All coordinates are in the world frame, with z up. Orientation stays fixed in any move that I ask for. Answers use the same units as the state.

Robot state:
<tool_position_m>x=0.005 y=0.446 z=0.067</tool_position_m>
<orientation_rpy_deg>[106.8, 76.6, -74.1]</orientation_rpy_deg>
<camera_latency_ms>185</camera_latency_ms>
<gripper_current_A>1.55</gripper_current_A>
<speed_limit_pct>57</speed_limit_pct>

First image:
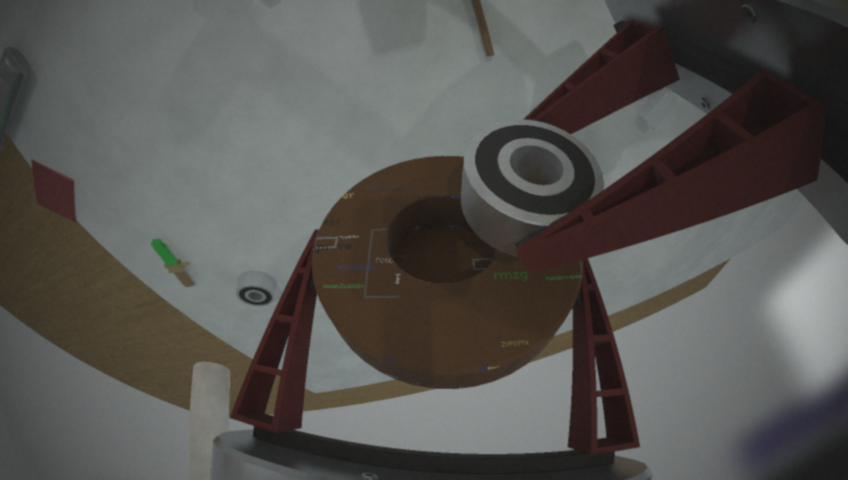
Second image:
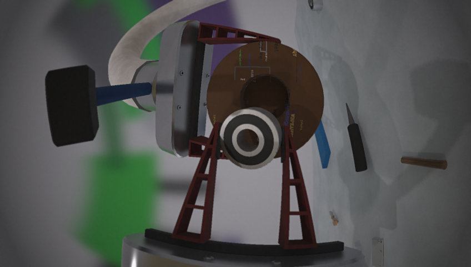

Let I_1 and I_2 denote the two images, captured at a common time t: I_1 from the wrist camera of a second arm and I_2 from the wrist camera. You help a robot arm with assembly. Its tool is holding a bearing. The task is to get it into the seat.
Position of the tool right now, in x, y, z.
x=0.005 y=0.446 z=0.067

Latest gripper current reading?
1.55 A
